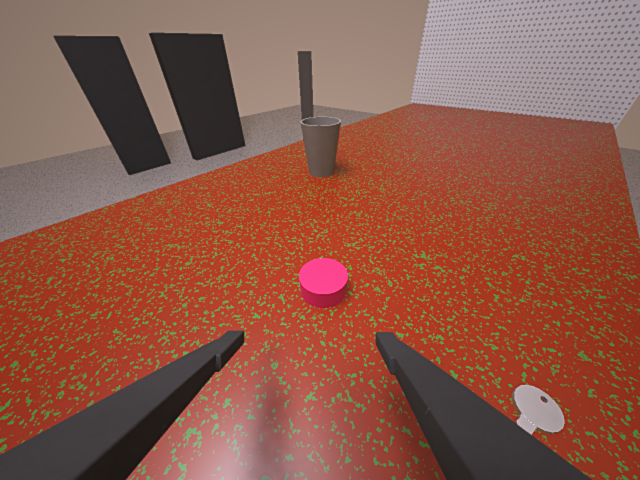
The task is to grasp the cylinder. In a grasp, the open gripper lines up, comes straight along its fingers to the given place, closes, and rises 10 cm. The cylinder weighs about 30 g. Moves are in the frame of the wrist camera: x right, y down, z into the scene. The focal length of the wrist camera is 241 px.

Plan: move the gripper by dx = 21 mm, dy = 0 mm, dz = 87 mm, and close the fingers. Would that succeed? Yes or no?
No

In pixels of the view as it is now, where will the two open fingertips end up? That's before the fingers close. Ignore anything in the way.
(297, 298) and (376, 298)

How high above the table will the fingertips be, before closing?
10 mm

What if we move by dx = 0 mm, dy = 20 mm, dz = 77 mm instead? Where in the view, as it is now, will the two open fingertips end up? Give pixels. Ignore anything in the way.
(272, 323) and (354, 324)

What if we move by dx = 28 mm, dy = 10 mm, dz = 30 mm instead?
(300, 334) and (407, 335)

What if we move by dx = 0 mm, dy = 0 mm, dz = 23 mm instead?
(255, 322) and (367, 323)

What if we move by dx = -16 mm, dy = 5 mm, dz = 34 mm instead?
(236, 325) and (340, 326)
